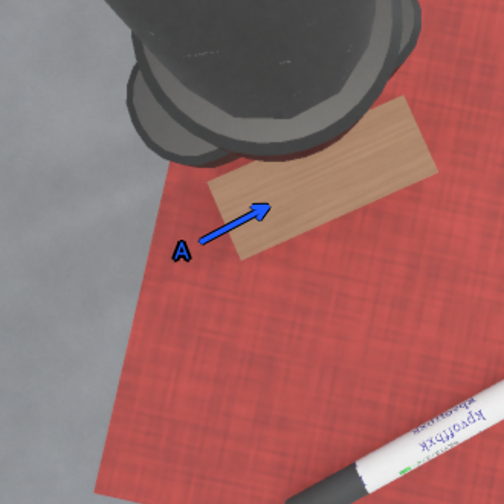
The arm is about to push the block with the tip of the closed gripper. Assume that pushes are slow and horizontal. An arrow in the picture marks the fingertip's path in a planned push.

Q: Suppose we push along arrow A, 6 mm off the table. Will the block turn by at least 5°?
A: No.
